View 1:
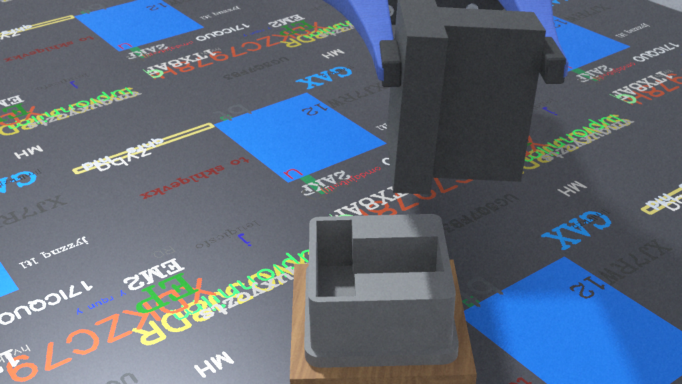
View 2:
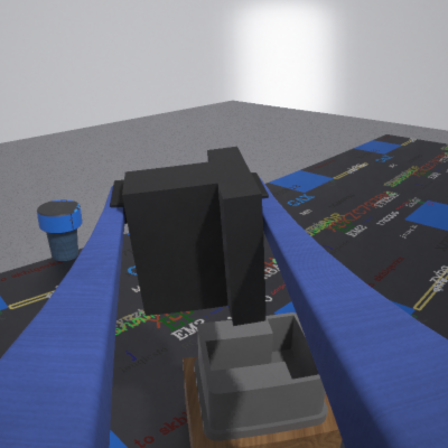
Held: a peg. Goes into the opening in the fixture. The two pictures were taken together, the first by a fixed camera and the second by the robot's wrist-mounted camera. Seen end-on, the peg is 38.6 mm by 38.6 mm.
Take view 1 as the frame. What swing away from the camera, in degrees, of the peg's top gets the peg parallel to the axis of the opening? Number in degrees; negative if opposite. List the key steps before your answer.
If it were straight, the peg would be seen about 58° from end-on
It's seen about 64° from end-on
Its top leans 64 - 58 = 6° further from the camera, so its leading end points nearer to the camera
=> -6
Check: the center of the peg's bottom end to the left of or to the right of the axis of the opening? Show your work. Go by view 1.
Leading end at (452, 165), opening at (378, 255)
Gap along the axis ≈ 31.2 mm
Pushed straight in, it lands at (447, 248)
Its miss has a component of 69.1 px to the right
Scale that way ≈ 3.13 px/mm
Offset = 69.1 / 3.13 = 22.1 mm
=> Right
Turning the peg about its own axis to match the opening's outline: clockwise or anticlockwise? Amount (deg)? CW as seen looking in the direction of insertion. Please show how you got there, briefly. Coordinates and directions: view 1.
Across its leading end, its midline runs from (389, 162) to (516, 168)
Matched to the opening, that would run from (389, 163) to (515, 168)
So it's rolled about 1° clockwise
=> Anticlockwise, 1°
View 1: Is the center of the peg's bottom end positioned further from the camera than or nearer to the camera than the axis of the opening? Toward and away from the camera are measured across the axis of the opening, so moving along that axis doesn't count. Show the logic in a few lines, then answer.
View 1: leading end at (452, 165), opening at (378, 255)
View 2: leading end at (200, 294), opening at (259, 349)
Let g be the gap along the axis, d the offset away from view 1's camera, and s the offset to the right in view 1
s ≈ 22.1 mm
In view 1 it looks 27.2 mm out along the axis: 0.8 g + 0.61 d - 0.03 s = 27.2
In view 2 it looks 19.0 mm out along the axis: 0.77 g - 0.63 d - 0.08 s = 19.0
Solving: g = 31.0 mm, d = 5.0 mm
=> Further
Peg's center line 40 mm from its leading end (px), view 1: (468, 38)
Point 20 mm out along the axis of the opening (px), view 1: (378, 203)
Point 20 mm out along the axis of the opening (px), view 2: (260, 309)
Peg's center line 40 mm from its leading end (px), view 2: (188, 193)
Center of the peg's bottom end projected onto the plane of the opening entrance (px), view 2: (202, 360)
